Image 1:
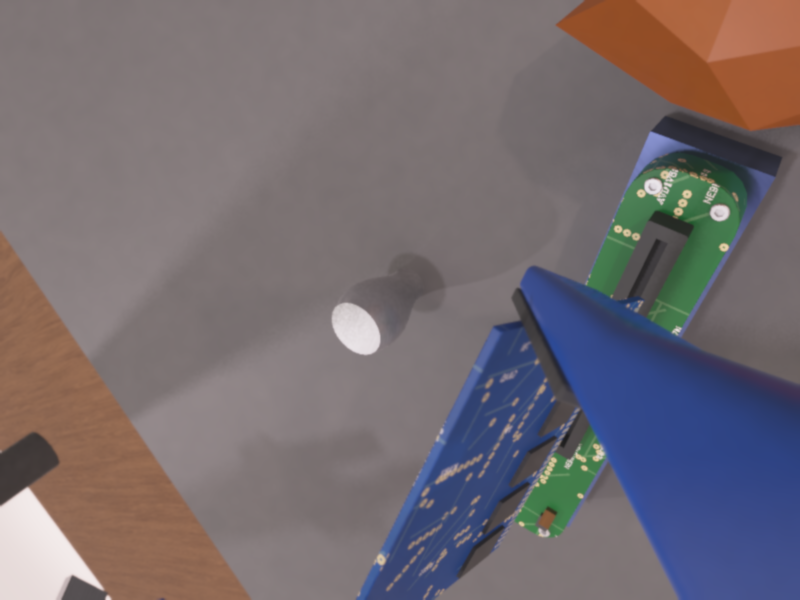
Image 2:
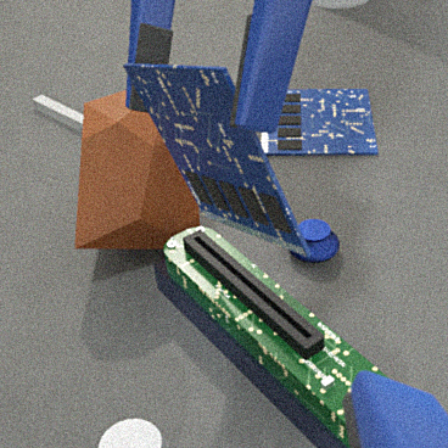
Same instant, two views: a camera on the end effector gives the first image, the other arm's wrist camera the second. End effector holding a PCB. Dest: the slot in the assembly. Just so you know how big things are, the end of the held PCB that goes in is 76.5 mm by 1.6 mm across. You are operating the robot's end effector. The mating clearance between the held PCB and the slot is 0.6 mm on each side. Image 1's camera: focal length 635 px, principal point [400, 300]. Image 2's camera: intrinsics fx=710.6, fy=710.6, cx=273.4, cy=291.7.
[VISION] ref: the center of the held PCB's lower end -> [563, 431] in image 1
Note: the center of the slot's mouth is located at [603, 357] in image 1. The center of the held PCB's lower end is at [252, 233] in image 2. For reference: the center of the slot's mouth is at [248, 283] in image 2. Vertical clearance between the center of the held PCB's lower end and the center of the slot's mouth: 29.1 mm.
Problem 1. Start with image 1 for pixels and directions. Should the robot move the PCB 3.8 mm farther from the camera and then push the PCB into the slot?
Not yet. That move goes the wrong way. Swing the PCB's back end 12° right and 21° farther from the camera, pivoting on its leading end. Move the PCB 3.8 mm closer to the camera. Then guide it straight in.
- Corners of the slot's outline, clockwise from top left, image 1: [655, 240], [667, 245], [564, 447], [555, 442]
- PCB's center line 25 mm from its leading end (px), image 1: [518, 458]
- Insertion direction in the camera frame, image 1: [0.53, -0.46, 0.71]
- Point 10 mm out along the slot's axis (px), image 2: [247, 265]
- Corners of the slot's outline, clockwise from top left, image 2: [193, 239], [198, 236], [311, 334], [306, 338]
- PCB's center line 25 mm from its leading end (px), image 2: [224, 178]
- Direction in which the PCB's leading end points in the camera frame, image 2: [0.39, 0.76, 0.52]
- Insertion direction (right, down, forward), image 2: [0.01, 0.71, 0.70]
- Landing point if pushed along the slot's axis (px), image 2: [254, 288]
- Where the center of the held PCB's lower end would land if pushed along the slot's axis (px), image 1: [599, 367]

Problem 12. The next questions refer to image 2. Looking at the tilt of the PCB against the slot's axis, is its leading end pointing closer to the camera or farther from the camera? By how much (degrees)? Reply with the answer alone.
11° closer

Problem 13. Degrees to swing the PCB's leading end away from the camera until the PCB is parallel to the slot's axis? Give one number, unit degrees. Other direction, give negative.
11
